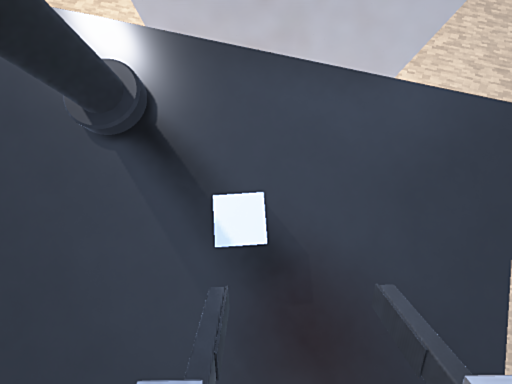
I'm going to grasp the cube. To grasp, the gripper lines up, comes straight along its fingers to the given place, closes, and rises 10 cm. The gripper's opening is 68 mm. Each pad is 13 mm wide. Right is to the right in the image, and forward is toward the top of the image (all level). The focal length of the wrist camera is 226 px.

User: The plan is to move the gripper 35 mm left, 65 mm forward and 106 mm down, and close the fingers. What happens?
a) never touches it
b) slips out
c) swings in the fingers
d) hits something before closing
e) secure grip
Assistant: e

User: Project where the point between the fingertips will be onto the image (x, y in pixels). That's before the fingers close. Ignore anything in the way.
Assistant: [242, 192]

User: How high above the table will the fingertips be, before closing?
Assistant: 44 mm
